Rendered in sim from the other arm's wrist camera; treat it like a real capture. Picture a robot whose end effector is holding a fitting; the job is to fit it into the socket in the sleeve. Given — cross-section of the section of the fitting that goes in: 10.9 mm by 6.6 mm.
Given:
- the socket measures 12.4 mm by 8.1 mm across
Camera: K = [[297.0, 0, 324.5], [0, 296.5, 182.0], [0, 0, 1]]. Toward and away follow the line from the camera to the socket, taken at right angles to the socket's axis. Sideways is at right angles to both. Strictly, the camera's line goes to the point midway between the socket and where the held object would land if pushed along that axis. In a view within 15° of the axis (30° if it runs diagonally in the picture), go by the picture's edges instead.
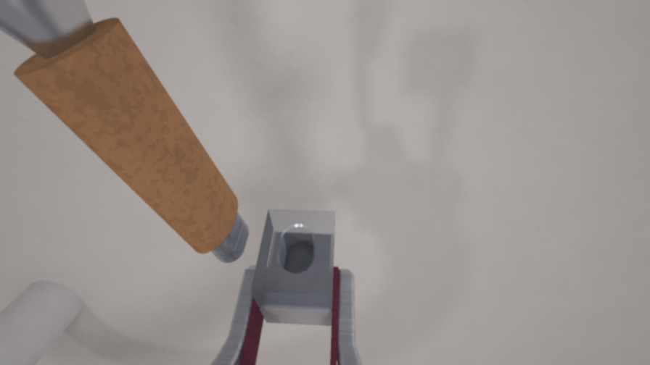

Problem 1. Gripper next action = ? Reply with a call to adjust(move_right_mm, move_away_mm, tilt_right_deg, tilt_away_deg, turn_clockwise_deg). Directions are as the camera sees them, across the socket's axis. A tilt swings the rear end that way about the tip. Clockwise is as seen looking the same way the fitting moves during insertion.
adjust(13.6, -6.1, 10, -6, -2)
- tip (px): (234, 243)
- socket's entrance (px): (297, 247)
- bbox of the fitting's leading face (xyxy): [219, 225, 249, 262]
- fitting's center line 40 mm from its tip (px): (116, 97)
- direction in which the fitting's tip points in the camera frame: [0.20, 0.67, 0.72]
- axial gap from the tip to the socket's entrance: 1 mm
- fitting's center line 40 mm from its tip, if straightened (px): (165, 97)
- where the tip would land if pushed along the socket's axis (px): (235, 245)
